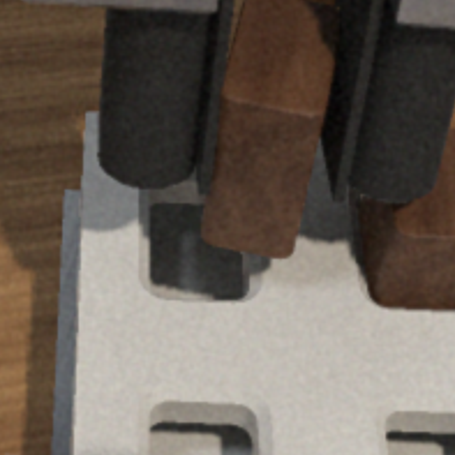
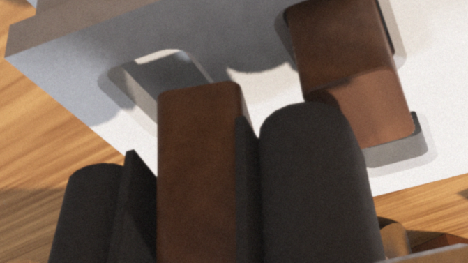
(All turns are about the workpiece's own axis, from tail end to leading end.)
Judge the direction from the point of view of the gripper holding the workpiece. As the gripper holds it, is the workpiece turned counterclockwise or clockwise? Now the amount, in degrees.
clockwise, 12°

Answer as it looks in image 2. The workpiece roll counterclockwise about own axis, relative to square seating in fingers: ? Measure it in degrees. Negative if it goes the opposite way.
-12

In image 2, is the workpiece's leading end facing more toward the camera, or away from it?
away

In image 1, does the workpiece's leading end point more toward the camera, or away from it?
away
